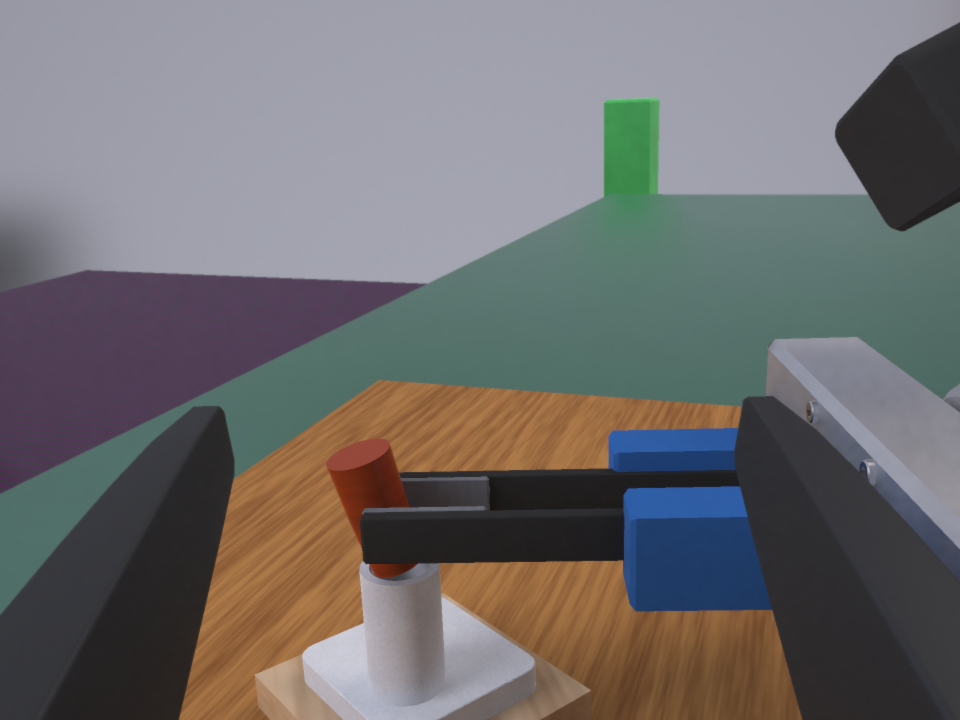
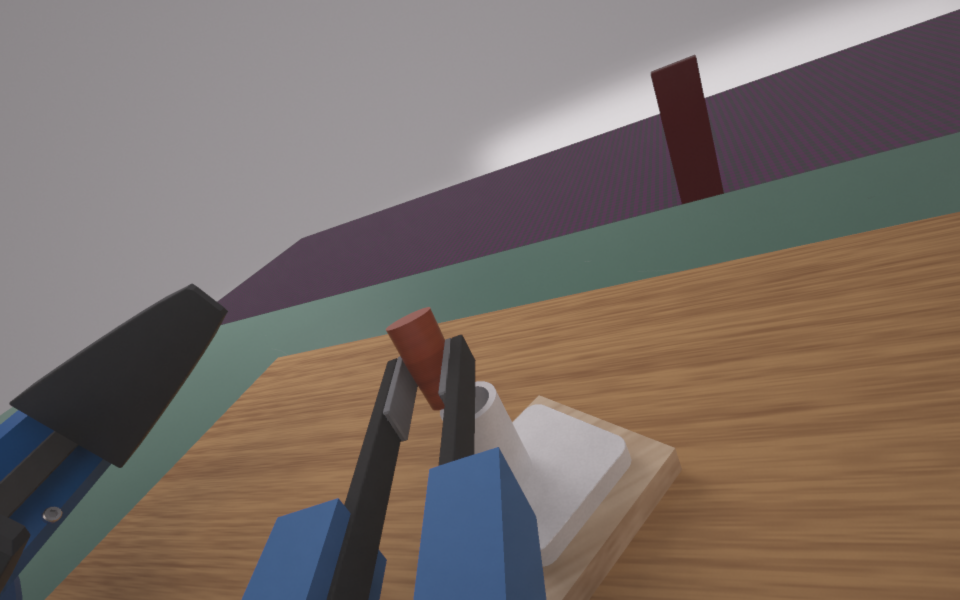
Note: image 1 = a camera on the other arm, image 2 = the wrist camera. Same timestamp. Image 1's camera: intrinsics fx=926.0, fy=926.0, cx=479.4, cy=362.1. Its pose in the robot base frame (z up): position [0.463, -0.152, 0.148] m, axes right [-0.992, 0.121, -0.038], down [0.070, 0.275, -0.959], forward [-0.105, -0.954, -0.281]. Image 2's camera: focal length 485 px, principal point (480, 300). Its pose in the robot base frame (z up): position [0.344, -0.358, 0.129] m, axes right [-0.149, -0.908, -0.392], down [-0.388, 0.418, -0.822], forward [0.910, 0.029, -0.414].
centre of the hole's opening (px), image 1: (399, 565)
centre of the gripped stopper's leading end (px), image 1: (397, 562)
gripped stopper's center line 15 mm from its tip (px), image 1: (375, 502)
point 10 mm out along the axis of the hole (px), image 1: (396, 524)
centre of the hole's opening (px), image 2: (467, 402)
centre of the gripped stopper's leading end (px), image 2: (449, 399)
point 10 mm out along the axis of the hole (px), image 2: (453, 376)
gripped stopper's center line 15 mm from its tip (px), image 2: (426, 354)
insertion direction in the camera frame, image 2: [0.39, 0.82, 0.41]
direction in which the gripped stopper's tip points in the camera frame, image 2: [0.42, 0.89, 0.18]
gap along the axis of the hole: 3.2 mm
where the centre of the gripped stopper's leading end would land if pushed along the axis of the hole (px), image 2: (453, 407)
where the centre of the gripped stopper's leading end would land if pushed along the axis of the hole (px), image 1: (398, 575)

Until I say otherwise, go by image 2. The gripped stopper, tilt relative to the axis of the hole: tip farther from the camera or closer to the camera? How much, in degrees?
14.0 degrees closer

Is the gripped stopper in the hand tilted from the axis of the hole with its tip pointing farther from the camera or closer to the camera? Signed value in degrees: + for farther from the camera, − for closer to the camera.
-14.0
